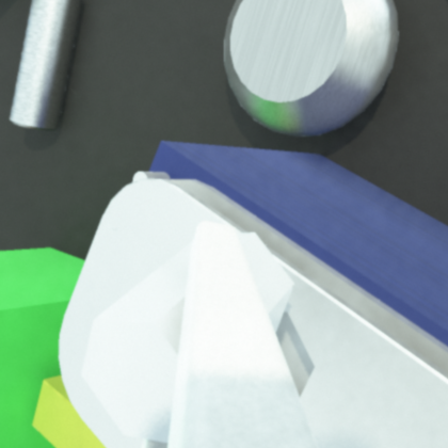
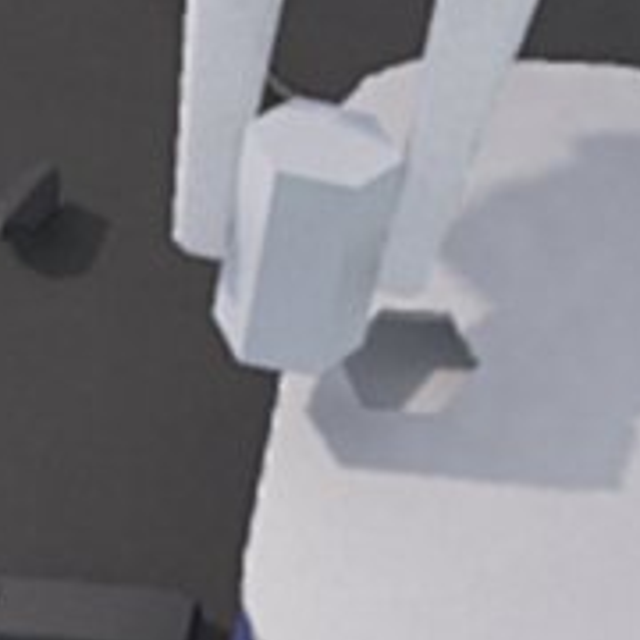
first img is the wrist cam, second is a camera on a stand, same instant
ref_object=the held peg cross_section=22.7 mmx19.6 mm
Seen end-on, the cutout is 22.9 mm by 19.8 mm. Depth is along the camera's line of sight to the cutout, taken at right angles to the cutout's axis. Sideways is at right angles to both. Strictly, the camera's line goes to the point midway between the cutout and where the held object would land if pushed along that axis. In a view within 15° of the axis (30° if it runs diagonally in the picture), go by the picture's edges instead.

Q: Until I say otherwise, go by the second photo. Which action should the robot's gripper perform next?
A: Tilt the held peg's rear end 17.1° to the left and 12.5° toward the viewer, pivoting on its tip. Shift the held peg 1.74 cm to the right. Then push it straight in.
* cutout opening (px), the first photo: (265, 359)
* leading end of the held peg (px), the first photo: (238, 281)
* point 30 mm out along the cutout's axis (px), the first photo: (168, 388)
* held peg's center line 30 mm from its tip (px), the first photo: (154, 365)
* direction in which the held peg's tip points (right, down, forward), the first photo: [0.53, -0.25, 0.81]
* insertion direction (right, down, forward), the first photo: [0.68, 0.08, 0.73]
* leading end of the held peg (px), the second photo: (288, 329)
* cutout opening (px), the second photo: (408, 359)
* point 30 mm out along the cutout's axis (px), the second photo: (392, 240)
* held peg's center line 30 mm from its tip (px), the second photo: (320, 168)
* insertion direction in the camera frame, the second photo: [0.00, 0.64, 0.77]
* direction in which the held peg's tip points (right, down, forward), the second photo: [-0.25, 0.80, 0.54]
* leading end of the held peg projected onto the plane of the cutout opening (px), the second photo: (299, 380)
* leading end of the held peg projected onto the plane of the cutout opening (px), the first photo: (278, 275)

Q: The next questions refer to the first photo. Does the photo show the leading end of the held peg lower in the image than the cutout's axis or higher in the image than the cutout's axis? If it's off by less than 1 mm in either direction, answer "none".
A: higher
